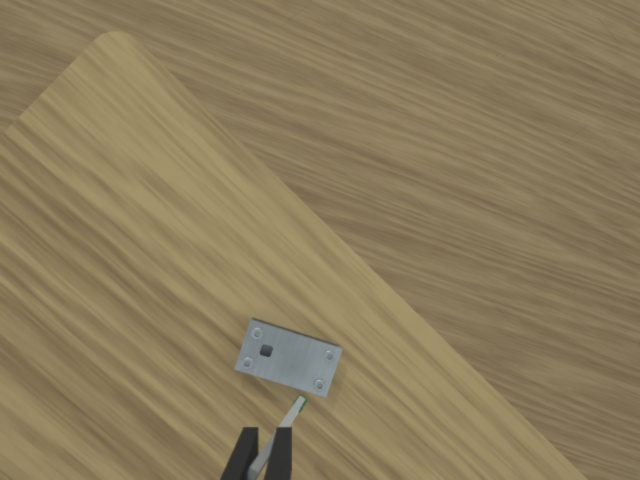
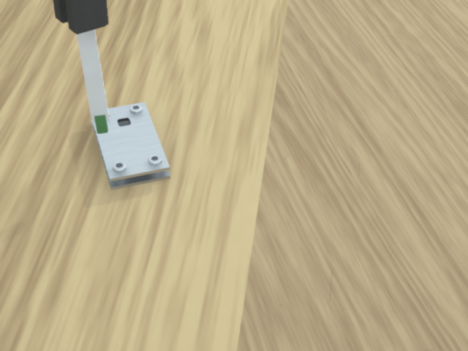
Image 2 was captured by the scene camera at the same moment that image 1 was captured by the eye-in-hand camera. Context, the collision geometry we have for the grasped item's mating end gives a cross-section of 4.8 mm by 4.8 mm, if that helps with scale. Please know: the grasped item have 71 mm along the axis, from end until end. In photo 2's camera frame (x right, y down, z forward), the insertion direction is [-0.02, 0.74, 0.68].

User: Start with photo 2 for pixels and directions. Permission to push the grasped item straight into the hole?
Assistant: No. Swing the grasped item's rear end 2° right and 15° towards the camera, pivoting on its tip. Turn it 9° counterclockwise, as seen from its rear end. Move the grasped item 10 mm right and 25 mm away from the camera. Then push it straight in.
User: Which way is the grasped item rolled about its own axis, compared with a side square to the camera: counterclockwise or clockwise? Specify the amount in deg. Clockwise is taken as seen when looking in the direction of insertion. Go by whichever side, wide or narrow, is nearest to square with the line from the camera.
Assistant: Unclear from this view: somewhere between 20° clockwise and 17° counterclockwise. I'd look again from closer, or from another side.
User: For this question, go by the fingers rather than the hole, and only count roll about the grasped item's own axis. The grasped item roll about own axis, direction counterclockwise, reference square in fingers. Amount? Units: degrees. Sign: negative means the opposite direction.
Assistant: -28
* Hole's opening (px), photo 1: (266,350)
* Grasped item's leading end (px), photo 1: (301,400)
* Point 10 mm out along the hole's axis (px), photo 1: (264,356)
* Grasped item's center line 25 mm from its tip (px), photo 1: (288,420)
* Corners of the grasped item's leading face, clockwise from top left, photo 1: (299,393), (308,398), (303,407), (295,401)
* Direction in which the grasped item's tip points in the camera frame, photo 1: [0.18, 0.02, 0.98]
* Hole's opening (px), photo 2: (124,122)
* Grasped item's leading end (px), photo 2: (102,131)
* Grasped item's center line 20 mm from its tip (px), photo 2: (95,88)
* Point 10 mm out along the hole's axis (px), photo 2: (122,105)
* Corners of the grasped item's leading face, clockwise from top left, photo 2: (97,129), (108,128), (108,132), (97,134)
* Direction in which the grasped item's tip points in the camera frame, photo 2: [0.07, 0.88, 0.47]
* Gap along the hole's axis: 16 mm
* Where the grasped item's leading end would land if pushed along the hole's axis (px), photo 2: (106,158)
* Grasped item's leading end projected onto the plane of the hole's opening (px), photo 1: (301,387)
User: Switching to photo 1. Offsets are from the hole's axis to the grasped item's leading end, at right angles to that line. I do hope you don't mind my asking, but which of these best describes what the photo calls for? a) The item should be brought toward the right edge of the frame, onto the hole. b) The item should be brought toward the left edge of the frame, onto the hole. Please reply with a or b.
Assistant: b
